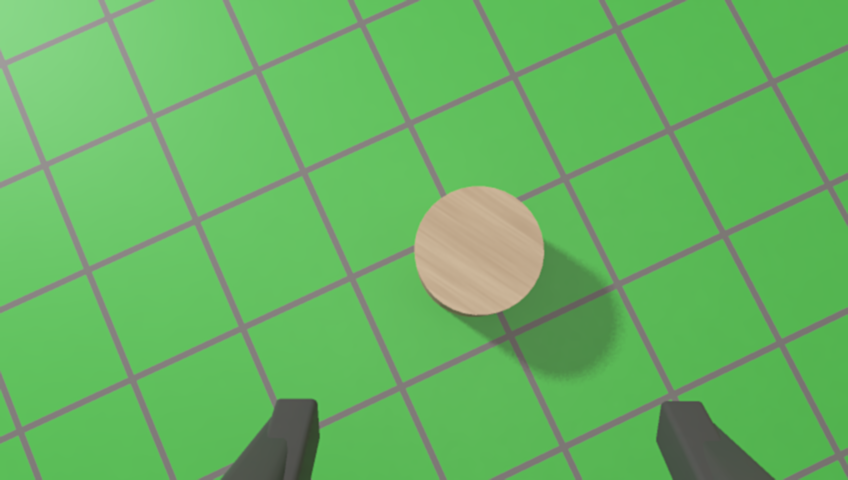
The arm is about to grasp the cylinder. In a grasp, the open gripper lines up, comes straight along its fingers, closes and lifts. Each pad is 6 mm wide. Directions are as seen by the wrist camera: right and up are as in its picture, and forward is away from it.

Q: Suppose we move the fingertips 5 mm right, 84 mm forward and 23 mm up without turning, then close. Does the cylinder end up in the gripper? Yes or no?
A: Yes
